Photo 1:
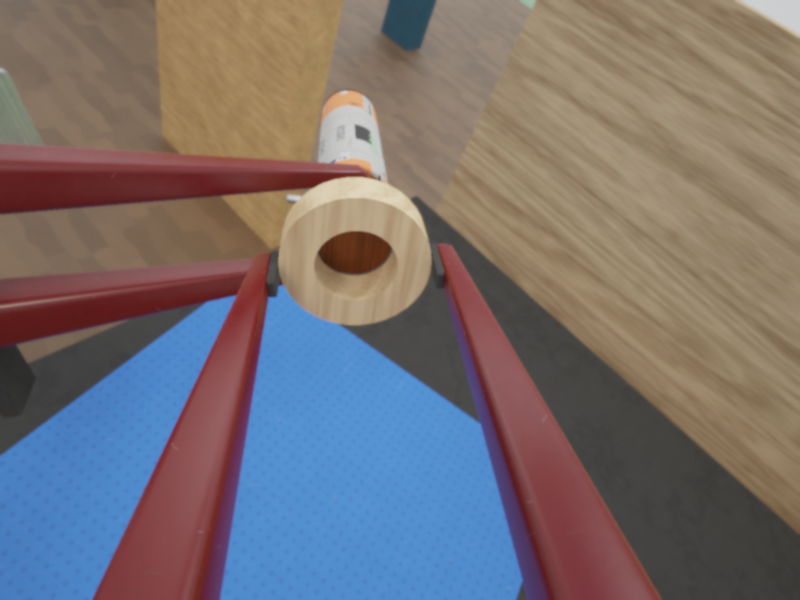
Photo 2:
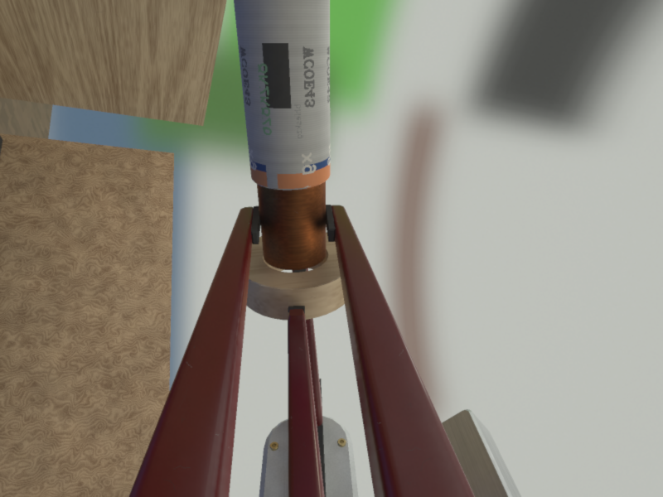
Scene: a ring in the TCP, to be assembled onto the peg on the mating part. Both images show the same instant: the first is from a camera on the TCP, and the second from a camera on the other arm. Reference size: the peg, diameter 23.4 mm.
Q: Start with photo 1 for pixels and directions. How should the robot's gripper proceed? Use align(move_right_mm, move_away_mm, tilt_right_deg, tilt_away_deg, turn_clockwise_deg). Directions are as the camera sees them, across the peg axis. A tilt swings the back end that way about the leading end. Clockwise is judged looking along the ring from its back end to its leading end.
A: align(0.0, 0.4, 0, 0, 0)
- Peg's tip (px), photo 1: (355, 243)
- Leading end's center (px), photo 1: (355, 243)
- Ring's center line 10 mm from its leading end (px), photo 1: (355, 261)
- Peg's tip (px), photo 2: (294, 253)
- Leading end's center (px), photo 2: (296, 255)
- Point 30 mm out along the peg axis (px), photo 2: (298, 317)
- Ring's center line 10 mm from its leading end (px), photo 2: (297, 277)
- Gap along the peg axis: 1 mm
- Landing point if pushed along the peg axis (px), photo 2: (295, 253)
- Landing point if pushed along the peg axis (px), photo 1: (354, 242)

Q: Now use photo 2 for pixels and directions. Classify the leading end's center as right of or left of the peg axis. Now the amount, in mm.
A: 0 mm
